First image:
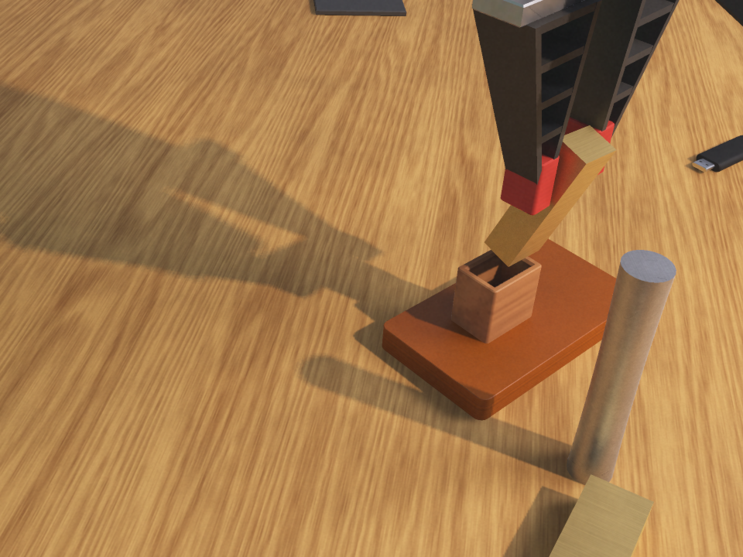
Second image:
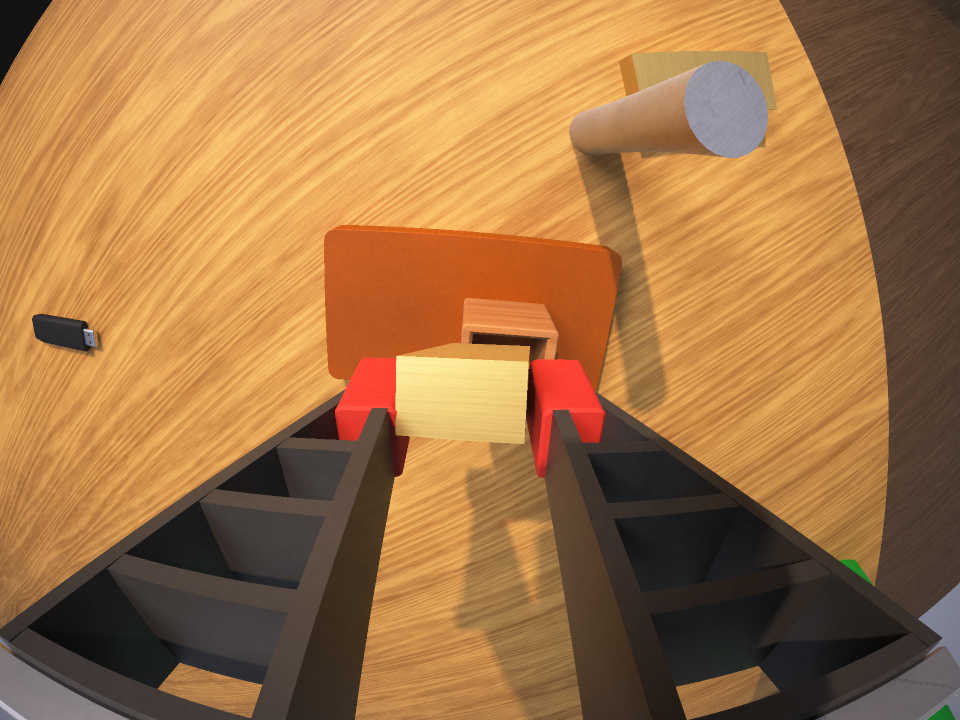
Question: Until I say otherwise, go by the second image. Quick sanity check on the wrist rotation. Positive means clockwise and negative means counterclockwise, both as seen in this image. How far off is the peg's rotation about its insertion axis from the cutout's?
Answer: -4°

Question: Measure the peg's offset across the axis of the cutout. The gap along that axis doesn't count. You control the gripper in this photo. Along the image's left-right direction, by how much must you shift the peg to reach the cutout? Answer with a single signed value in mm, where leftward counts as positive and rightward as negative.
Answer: -5 mm

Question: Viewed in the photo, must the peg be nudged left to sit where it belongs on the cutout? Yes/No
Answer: No

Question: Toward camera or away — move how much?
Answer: 1 mm away from the camera.

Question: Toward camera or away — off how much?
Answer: 1 mm toward the camera.

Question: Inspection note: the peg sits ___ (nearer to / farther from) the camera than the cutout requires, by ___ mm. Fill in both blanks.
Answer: Nearer to, 1 mm

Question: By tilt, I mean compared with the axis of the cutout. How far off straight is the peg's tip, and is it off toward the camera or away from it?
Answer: 21°, away from the camera

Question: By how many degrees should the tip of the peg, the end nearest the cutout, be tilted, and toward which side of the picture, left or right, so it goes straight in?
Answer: 5° to the left

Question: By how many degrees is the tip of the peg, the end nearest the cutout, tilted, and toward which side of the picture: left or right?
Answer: 5° to the right

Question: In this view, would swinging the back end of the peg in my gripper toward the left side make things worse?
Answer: Yes
